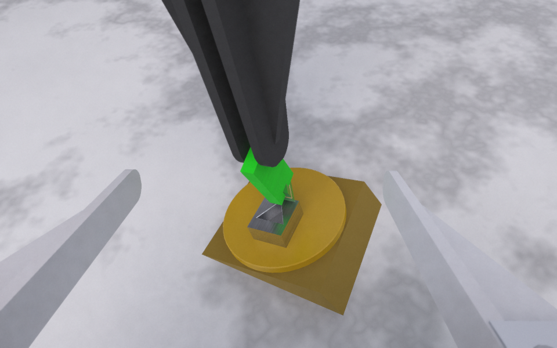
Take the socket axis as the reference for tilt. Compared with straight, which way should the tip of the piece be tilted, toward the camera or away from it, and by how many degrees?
Toward the camera, 13°
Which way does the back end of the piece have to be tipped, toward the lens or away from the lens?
Away from the lens
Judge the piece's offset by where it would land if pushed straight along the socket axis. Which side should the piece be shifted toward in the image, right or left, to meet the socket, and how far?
Left, 8.1 mm
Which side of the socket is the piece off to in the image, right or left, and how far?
Right, 8.1 mm
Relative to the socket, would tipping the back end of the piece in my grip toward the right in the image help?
Yes
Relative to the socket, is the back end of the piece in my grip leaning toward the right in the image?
No
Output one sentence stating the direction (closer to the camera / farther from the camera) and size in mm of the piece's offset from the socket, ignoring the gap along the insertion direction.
The piece is 6.2 mm farther from the camera.
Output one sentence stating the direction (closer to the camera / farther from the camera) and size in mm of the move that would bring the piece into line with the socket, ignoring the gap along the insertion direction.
Move it 6.2 mm closer to the camera.
